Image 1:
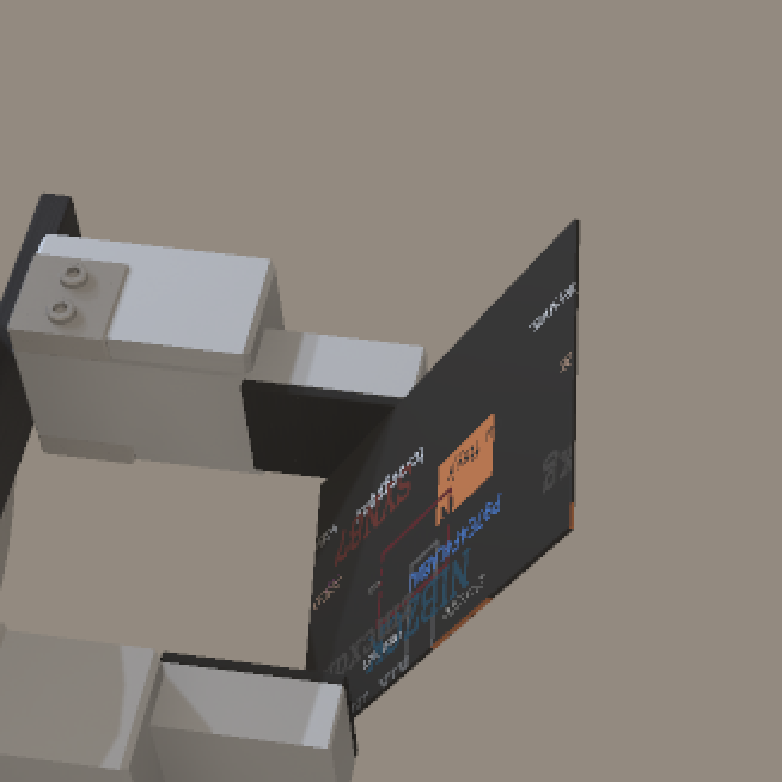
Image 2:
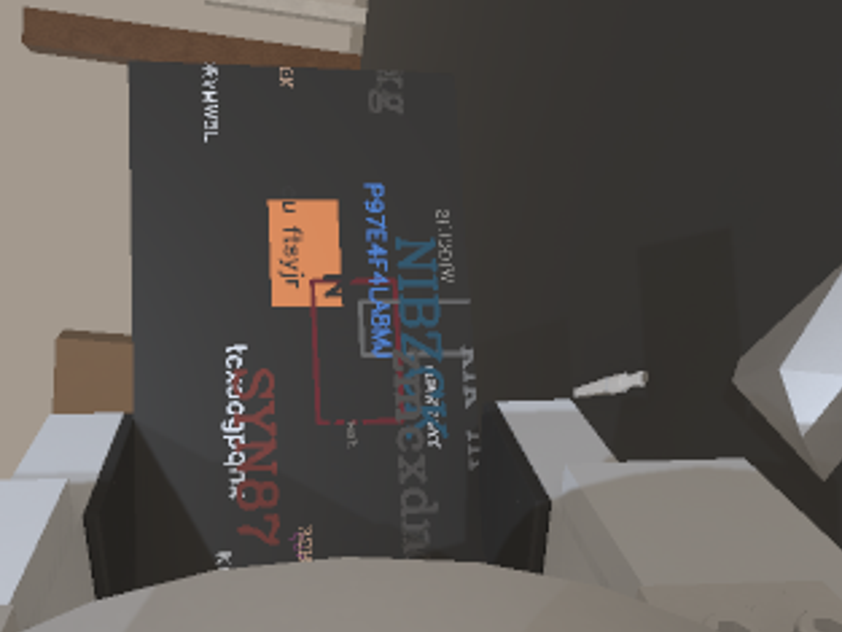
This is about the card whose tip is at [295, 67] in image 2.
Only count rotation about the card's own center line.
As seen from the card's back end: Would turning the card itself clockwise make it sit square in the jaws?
no
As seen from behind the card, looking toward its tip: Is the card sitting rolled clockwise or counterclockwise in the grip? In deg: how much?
clockwise, 8.5°
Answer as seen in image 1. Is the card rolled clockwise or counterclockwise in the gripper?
counterclockwise
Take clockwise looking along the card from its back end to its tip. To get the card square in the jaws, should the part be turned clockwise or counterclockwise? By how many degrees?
counterclockwise, 8.5°
